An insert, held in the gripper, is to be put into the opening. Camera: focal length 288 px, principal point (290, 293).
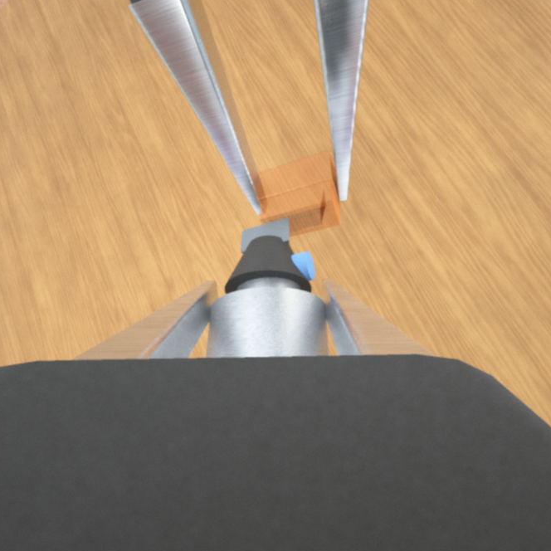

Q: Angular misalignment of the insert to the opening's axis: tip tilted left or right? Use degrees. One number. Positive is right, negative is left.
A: 0

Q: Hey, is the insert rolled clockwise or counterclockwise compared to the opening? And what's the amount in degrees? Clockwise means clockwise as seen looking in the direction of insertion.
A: 1 deg counterclockwise

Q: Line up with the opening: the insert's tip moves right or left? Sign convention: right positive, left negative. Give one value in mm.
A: 18

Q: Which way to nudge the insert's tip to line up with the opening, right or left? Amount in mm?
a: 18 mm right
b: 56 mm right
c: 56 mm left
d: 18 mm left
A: a

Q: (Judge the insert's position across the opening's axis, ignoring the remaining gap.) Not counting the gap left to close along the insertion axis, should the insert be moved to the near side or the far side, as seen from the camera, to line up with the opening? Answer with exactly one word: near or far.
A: near

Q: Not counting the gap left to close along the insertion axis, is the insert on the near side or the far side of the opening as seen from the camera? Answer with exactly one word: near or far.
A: far
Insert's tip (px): (269, 229)
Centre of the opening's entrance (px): (300, 222)
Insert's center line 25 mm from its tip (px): (268, 267)
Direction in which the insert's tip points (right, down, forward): [-0.02, -0.90, 0.43]
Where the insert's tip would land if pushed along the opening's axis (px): (269, 229)
